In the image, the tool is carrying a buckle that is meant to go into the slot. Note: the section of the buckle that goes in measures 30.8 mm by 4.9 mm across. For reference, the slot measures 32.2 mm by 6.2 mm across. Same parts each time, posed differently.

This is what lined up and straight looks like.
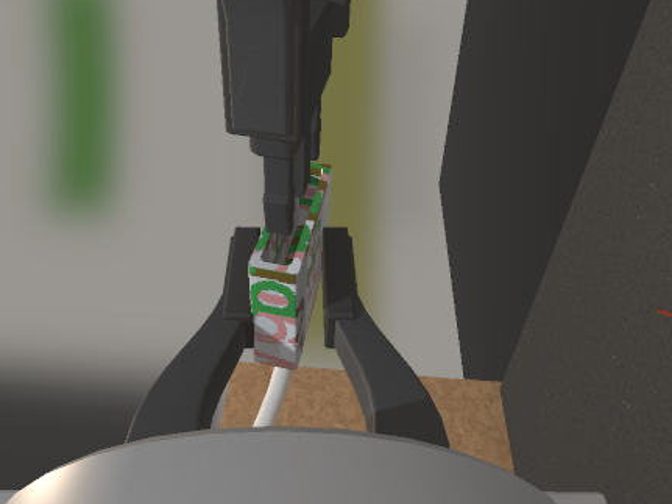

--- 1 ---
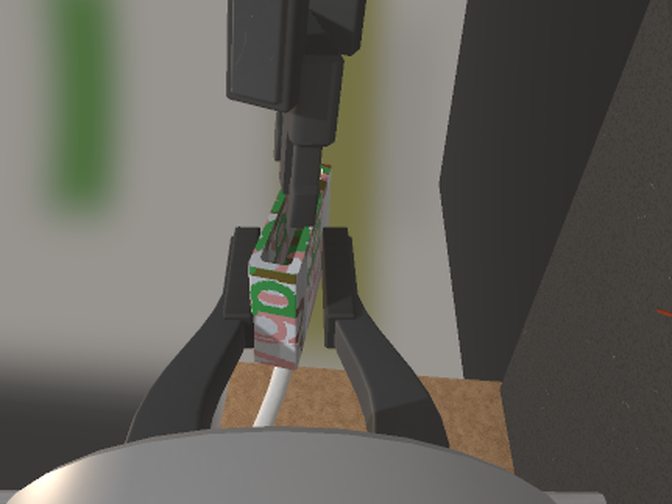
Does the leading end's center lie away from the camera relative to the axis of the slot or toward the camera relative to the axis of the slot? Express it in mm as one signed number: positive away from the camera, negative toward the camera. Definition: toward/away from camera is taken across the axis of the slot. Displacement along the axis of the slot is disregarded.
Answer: +2.8
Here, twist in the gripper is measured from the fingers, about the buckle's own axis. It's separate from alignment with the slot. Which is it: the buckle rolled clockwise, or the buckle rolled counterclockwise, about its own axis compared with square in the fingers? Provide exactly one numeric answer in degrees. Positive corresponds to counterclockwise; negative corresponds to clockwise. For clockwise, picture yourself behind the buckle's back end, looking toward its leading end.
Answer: +32
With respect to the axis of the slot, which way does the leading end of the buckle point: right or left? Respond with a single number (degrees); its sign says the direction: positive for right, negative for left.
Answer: -4
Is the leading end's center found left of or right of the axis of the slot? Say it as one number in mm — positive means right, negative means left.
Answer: -0.6
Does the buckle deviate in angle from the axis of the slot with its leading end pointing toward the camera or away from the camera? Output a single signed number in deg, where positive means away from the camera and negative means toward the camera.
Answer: -5
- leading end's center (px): [292, 187]
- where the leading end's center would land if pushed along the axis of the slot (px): [292, 200]
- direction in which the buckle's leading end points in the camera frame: [-0.07, 0.89, 0.45]

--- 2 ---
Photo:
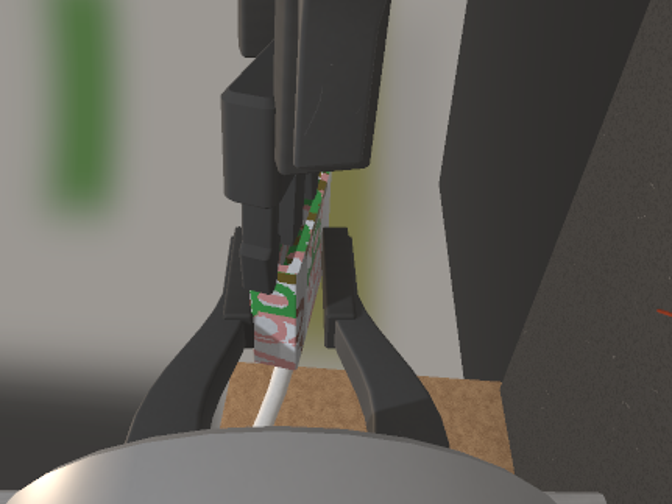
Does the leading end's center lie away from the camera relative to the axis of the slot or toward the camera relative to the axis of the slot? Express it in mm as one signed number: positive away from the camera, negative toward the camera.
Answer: -17.4
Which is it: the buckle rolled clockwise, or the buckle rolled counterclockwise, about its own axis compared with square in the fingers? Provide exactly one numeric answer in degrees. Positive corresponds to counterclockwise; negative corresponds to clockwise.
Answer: -29
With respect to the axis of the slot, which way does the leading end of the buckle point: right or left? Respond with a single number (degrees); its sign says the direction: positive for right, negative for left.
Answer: -2
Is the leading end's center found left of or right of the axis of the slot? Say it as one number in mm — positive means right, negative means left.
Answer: -2.0
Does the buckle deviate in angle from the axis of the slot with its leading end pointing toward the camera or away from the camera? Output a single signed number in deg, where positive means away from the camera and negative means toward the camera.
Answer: -1
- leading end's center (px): [284, 233]
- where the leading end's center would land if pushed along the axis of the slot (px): [284, 270]
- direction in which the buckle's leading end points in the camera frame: [-0.04, 0.86, 0.51]

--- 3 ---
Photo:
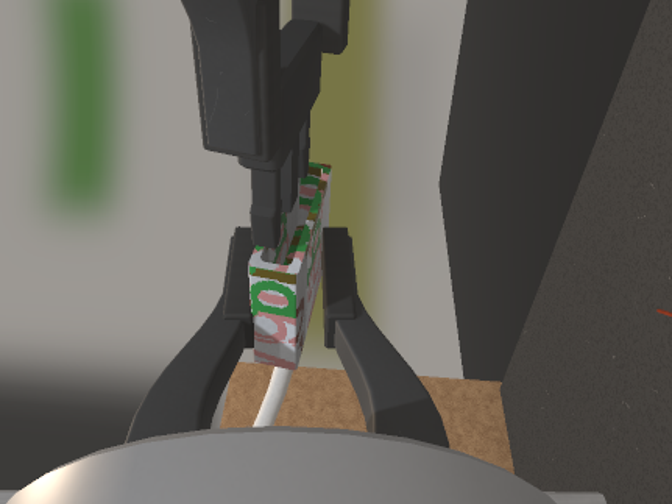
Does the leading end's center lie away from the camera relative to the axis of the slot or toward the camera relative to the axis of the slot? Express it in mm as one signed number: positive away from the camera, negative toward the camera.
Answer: +0.4
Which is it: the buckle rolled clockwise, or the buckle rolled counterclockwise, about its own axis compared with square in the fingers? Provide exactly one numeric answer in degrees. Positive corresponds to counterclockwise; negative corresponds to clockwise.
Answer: +5
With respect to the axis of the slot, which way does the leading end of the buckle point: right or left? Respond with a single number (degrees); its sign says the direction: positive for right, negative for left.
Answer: -1
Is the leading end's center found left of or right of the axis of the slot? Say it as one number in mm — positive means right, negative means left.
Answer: -2.5
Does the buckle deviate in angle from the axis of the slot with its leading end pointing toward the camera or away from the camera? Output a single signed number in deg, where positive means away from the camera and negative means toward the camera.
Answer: -3
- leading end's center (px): [283, 204]
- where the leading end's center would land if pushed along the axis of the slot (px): [283, 207]
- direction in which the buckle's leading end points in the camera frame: [-0.02, 0.88, 0.48]

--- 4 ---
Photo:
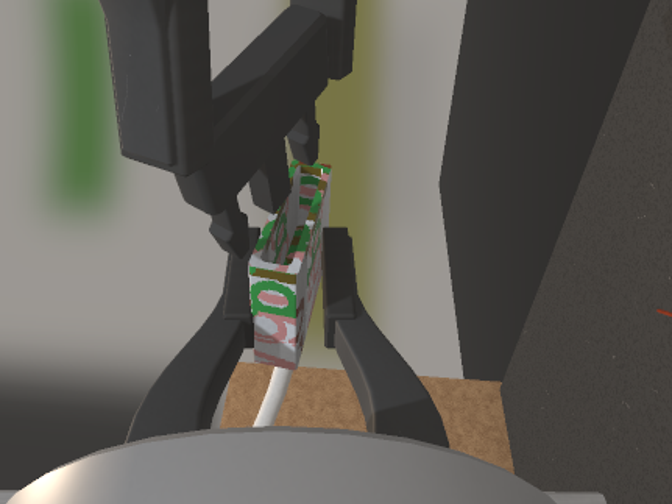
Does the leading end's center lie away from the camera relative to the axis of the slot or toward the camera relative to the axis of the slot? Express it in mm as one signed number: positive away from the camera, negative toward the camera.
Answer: -4.3
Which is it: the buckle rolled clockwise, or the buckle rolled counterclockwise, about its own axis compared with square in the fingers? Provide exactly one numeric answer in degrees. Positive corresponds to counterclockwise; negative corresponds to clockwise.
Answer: -2
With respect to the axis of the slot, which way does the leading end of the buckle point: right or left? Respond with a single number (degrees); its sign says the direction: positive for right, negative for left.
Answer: +4
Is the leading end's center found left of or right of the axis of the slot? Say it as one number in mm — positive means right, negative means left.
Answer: -4.5
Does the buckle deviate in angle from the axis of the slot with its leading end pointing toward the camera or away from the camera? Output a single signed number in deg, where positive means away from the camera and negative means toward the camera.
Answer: +16
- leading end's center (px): [272, 199]
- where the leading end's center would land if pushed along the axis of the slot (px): [273, 223]
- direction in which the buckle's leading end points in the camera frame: [0.06, 0.67, 0.74]
